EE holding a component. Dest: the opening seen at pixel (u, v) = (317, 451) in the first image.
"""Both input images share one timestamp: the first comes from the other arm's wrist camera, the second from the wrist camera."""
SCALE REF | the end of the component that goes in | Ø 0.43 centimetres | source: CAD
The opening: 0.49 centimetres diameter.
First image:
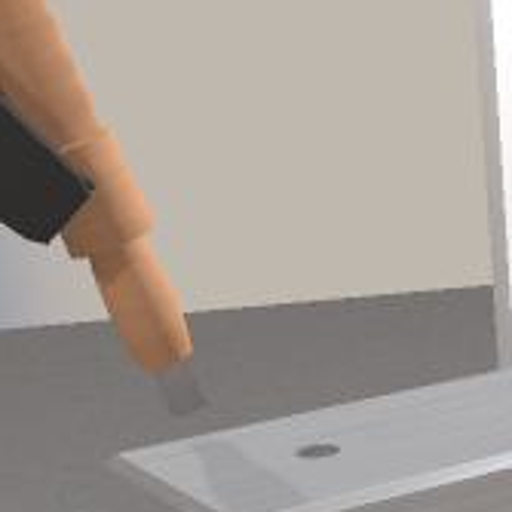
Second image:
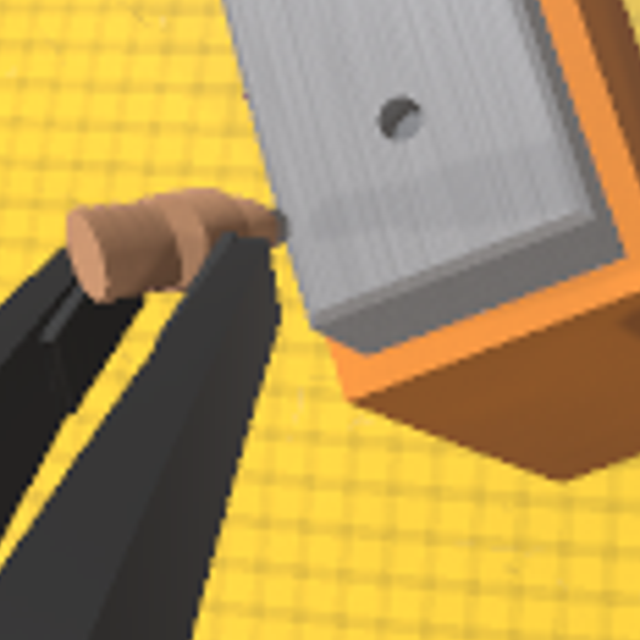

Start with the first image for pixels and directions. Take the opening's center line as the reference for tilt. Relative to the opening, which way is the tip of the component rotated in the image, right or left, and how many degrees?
Right, 15 degrees
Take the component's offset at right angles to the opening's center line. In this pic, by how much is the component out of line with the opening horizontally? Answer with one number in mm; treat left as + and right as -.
+12.8 mm
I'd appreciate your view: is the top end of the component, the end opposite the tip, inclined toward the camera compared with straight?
Yes
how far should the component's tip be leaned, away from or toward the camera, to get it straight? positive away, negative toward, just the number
-3°
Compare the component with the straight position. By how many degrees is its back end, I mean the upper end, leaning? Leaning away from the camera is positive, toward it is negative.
-3°
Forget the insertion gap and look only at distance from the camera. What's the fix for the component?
Move it toward the camera.
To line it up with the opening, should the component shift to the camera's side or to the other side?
the camera's side
